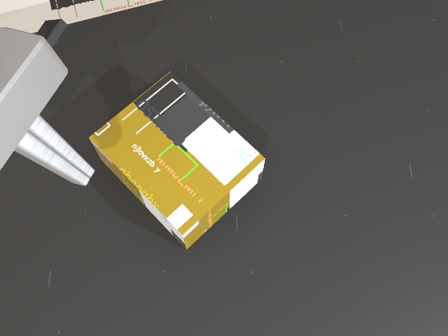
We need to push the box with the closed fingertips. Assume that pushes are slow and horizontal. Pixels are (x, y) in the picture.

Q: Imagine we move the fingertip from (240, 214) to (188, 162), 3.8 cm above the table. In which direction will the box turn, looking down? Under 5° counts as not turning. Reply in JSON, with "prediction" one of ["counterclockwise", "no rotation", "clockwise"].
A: {"prediction": "no rotation"}
